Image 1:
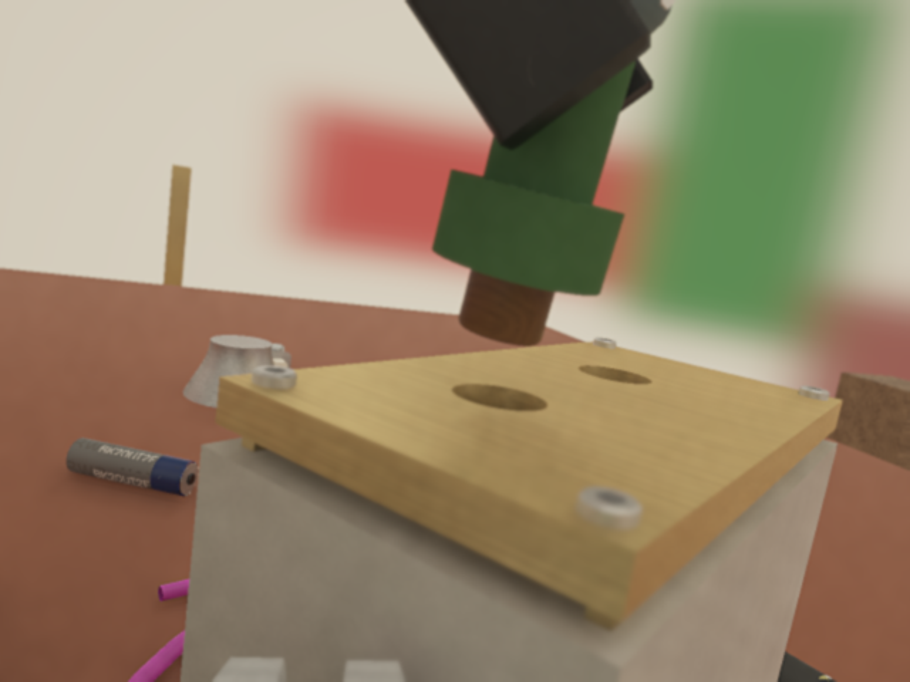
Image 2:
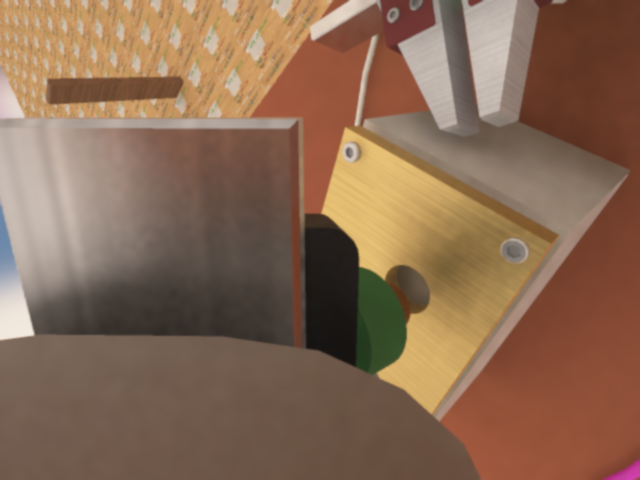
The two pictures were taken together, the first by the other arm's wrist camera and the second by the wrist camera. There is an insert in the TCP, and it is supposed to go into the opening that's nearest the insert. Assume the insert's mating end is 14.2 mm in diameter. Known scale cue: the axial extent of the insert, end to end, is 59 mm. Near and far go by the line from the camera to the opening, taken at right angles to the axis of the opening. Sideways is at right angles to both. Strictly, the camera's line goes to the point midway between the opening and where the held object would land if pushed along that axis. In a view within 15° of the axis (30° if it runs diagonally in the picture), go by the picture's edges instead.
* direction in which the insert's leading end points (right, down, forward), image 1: [-0.24, 0.94, 0.26]
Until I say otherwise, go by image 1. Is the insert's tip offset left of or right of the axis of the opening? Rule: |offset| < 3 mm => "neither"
neither
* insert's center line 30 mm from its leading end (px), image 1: [549, 147]
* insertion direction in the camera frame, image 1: [-0.15, 0.97, 0.17]
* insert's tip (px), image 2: [392, 304]
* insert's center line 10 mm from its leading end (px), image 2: [367, 315]
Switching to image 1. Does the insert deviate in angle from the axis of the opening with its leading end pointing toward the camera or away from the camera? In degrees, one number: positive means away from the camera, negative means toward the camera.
5
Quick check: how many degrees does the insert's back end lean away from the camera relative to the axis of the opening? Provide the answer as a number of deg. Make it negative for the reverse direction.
-5
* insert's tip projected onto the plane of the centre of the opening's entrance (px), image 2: [411, 291]
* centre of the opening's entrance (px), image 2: [406, 289]
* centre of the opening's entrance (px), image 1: [499, 396]
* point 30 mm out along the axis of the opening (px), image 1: [529, 215]
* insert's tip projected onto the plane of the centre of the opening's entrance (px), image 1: [488, 394]
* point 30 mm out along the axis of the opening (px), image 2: [343, 332]
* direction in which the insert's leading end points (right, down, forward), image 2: [0.77, -0.20, 0.61]
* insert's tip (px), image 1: [498, 331]
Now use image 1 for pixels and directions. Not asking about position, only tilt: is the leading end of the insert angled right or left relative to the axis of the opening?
left
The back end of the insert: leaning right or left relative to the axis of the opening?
right
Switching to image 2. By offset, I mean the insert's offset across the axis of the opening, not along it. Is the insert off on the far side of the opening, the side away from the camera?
No
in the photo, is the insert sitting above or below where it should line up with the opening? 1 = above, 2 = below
2
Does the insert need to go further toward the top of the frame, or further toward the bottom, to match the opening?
Further toward the top
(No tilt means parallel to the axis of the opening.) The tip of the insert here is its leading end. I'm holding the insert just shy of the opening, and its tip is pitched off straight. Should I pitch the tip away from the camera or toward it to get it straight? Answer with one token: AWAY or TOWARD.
AWAY
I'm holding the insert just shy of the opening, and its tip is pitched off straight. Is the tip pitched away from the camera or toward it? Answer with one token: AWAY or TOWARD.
TOWARD
